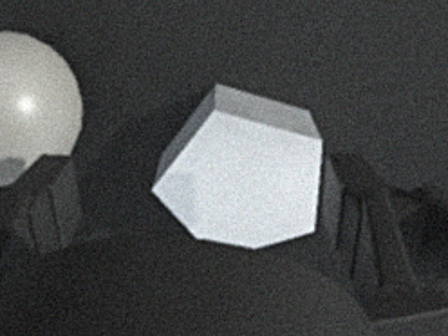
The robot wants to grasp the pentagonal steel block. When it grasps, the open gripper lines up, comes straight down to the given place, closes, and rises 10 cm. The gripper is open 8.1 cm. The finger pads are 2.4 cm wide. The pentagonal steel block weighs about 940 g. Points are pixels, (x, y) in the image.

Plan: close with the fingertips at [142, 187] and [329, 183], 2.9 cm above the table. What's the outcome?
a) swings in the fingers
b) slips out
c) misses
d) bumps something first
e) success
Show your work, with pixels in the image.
Way in: clear.
The fingers overlap it by 0.4 cm from their tips.
Width at the pads: 6.9 cm
Once gripped, the pads press on it head-on.
Weight: about 940 g
Center of mass: [242, 171], 0.2 cm horizontally from the middle of where it's gripped
The pads can hold that.
Answer: e
